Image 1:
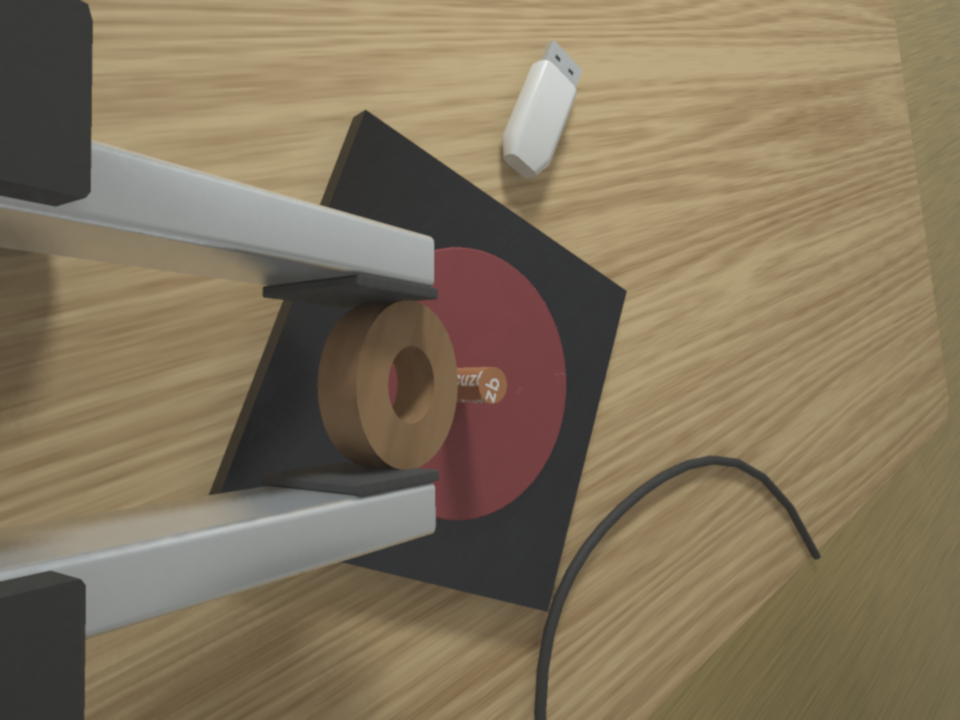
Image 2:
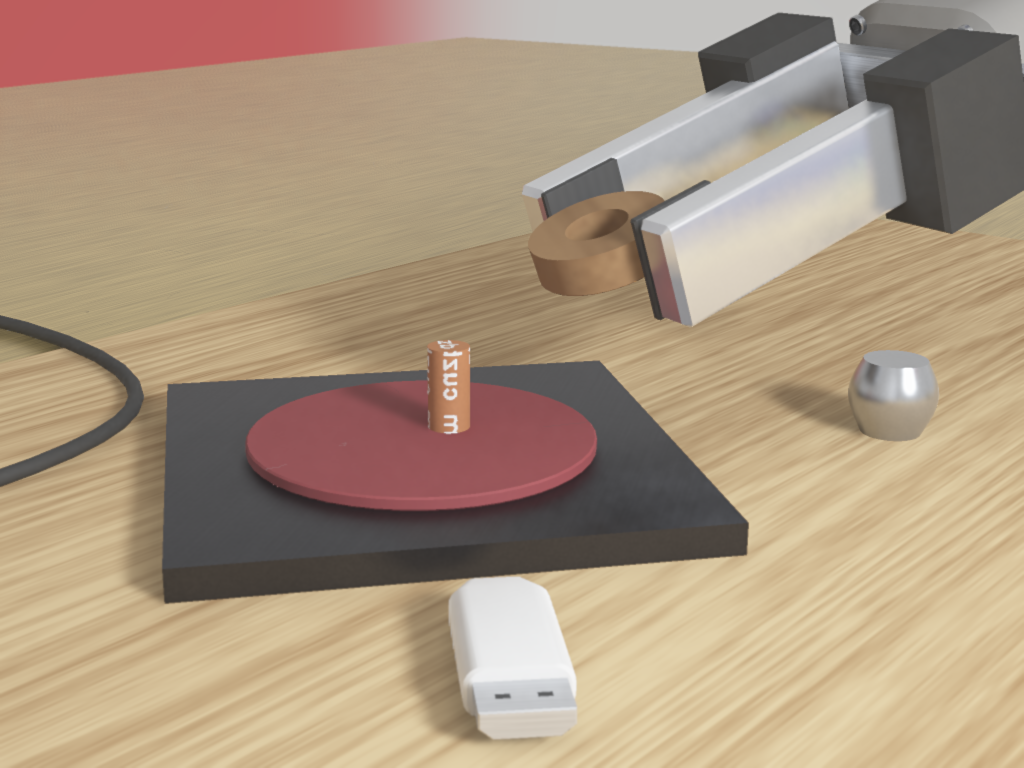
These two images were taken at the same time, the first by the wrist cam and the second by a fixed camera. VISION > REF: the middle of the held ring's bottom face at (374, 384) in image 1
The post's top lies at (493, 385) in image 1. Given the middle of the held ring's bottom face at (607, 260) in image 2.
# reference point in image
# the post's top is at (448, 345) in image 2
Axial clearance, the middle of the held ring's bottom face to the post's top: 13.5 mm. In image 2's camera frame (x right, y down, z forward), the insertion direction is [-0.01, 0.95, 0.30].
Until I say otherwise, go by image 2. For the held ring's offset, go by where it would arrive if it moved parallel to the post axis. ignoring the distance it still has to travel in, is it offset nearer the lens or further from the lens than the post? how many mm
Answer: further from the lens, 21.9 mm
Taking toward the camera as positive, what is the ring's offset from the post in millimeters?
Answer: -21.9 mm
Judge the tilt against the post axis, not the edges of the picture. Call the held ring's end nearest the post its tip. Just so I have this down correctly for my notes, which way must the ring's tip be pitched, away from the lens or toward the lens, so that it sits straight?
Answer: Toward
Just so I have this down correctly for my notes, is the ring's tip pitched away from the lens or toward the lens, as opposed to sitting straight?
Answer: Away
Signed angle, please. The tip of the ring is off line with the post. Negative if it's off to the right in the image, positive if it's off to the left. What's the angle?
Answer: -18°
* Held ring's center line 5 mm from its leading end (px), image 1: (395, 384)
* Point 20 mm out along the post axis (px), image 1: (550, 385)
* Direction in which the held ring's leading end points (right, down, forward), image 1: [-0.86, 0.01, 0.51]
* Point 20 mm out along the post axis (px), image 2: (447, 251)
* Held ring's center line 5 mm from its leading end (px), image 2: (601, 240)
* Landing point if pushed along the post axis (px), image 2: (606, 320)
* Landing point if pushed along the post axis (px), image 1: (341, 384)
